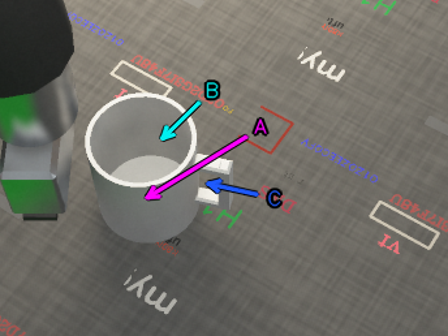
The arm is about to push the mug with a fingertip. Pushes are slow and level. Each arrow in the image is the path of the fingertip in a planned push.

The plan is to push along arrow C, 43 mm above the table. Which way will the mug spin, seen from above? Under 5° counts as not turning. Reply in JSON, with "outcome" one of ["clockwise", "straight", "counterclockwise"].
{"outcome": "straight"}
